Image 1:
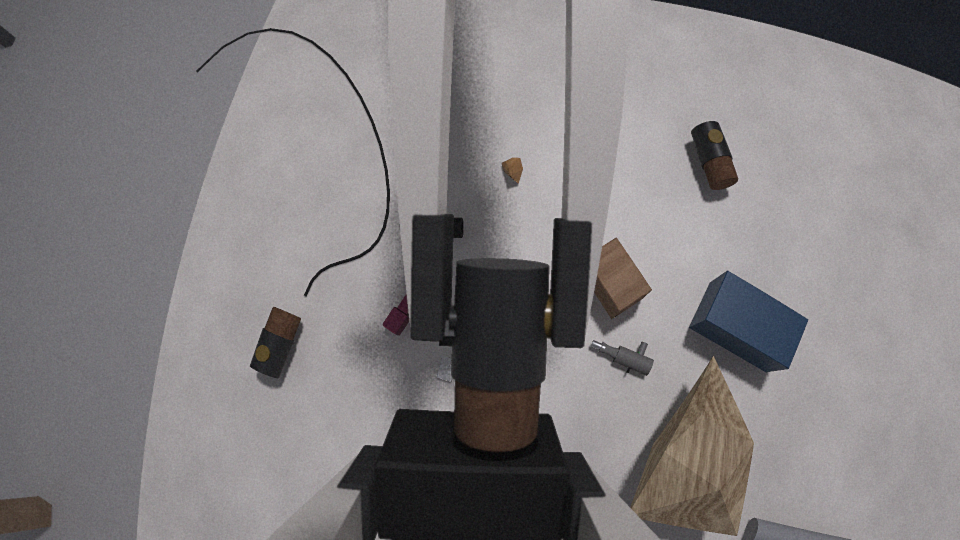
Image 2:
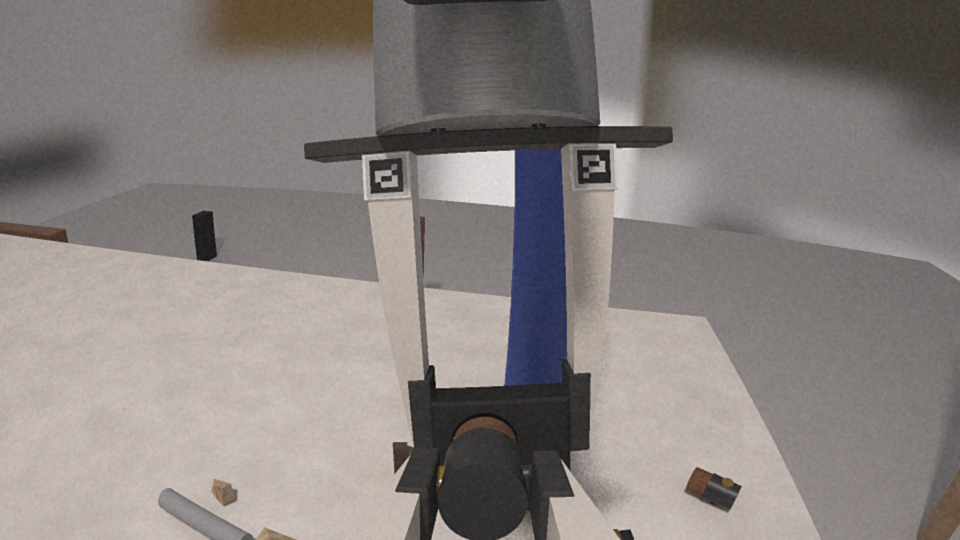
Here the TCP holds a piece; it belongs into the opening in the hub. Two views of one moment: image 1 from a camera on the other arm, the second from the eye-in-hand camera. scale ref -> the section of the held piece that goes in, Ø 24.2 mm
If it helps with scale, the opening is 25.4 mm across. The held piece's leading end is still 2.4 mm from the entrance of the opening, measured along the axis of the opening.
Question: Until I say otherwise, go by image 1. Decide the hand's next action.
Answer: It's lined up and straight, so slide it straight in.
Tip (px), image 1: [495, 433]
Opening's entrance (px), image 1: [495, 440]
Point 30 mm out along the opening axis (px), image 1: [499, 342]
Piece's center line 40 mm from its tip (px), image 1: [501, 298]
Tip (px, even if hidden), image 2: [484, 447]
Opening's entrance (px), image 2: [484, 444]
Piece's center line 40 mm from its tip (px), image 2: [483, 490]
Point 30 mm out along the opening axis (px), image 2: [483, 474]
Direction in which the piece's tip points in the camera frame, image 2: [0.02, 0.01, 1.00]
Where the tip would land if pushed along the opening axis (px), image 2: [484, 444]
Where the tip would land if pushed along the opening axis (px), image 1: [495, 440]
